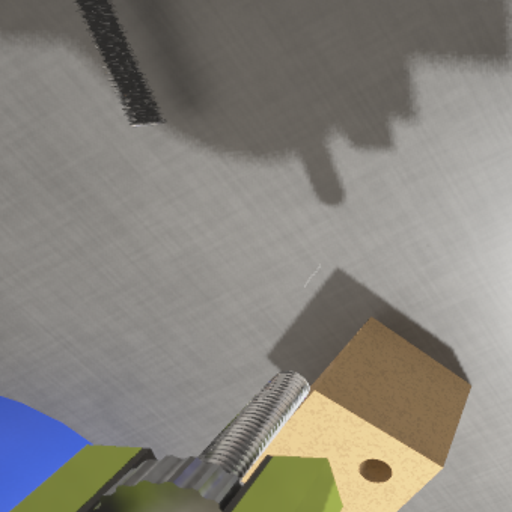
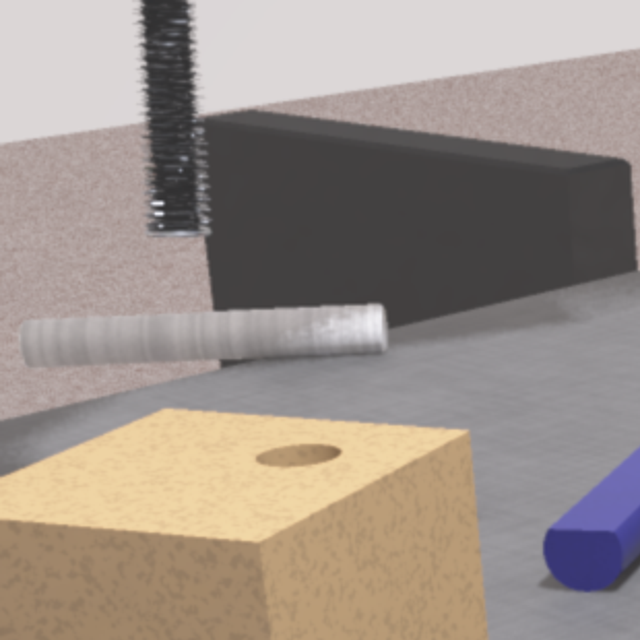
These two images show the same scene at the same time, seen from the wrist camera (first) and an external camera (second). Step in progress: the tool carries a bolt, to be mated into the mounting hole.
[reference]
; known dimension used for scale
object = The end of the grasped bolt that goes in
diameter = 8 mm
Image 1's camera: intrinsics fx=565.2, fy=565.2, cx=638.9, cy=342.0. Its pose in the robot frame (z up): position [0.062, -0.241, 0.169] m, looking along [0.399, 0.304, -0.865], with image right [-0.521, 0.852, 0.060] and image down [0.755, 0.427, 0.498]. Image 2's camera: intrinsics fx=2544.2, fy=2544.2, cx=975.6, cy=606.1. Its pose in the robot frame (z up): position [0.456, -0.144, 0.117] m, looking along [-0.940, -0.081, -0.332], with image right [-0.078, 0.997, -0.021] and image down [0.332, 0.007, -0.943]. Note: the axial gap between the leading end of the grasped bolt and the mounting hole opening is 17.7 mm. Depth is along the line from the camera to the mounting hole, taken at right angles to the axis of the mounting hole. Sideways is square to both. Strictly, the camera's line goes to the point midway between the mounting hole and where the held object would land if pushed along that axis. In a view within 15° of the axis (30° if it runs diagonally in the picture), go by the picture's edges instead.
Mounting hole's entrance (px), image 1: (375, 471)
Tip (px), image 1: (290, 385)
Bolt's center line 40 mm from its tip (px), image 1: (187, 506)
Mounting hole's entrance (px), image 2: (299, 455)
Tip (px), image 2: (178, 235)
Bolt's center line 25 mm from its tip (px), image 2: (166, 22)
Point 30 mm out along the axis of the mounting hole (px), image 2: (267, 181)
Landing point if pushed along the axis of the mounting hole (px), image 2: (196, 378)
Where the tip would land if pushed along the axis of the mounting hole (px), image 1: (324, 345)
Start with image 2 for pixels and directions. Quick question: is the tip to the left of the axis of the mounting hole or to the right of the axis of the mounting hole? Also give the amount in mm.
Left, 10 mm
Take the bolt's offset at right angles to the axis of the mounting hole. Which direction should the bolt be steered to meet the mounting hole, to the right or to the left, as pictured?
It should be steered to the right.
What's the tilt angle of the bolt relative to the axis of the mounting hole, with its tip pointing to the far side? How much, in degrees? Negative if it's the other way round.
-5.9
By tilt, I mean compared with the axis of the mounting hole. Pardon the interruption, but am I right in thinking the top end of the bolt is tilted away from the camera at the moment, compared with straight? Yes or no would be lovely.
Yes
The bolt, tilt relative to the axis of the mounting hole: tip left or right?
Left
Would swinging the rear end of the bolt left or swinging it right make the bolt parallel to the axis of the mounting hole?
Left
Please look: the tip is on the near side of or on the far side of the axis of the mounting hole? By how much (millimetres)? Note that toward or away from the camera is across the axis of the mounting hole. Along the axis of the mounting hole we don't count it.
Far side, 41 mm
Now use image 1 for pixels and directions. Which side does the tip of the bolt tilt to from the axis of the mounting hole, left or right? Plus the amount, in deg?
Left, 0.7°
